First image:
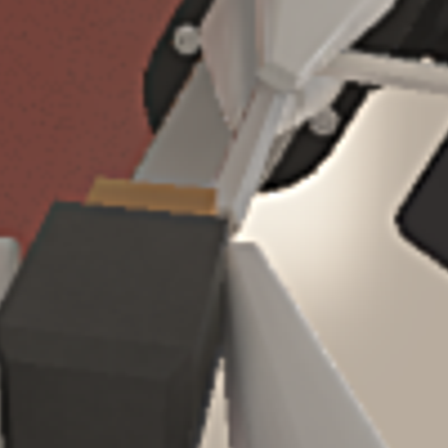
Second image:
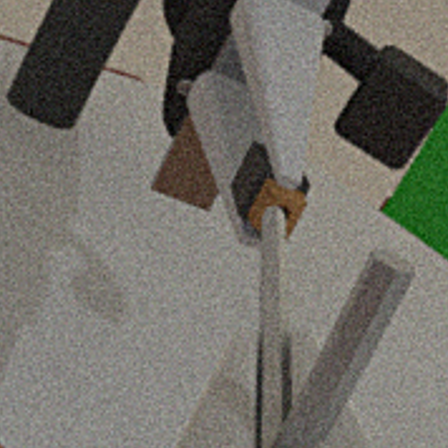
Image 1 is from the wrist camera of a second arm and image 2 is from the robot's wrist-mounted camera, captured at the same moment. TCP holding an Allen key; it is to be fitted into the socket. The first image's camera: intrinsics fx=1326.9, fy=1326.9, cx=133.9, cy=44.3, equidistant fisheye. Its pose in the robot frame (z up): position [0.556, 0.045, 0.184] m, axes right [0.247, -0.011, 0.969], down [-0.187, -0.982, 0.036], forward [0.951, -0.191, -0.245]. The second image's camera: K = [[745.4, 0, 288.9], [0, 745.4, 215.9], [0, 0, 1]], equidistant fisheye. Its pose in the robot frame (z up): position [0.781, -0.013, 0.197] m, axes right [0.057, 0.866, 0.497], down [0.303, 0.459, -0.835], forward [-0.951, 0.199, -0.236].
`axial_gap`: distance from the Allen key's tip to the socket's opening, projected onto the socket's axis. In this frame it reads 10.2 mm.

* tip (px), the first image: (217,225)
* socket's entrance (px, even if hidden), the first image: (156,229)
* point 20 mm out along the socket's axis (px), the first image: (195,119)
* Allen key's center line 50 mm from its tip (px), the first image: (271,89)
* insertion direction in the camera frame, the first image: [-0.18, 0.35, -0.92]
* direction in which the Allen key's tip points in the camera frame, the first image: [-0.19, 0.18, -0.97]
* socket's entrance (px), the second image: (279,215)
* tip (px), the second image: (273,215)
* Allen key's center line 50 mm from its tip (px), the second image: (274,368)
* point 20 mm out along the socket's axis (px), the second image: (298,266)
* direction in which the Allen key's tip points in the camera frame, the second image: [-0.02, -0.35, 0.94]
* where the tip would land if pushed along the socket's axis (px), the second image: (265,192)
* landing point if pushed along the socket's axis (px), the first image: (199,290)
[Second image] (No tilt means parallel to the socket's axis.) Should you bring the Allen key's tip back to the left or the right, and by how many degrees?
The left, 7°
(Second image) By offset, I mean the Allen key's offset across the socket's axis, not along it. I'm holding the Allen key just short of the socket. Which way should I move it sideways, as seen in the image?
Right.
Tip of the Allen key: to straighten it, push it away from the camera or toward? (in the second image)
Toward
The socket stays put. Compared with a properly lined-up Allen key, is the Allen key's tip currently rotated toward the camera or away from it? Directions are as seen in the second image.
The tip is rotated 7° away from the camera.
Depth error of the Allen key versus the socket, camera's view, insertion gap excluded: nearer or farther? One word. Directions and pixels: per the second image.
nearer
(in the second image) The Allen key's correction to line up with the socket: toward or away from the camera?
Away
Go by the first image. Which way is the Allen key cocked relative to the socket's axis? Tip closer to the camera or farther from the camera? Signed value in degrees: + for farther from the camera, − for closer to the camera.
-9
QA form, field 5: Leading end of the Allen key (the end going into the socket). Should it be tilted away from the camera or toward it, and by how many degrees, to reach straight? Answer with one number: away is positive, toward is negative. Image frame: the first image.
9°
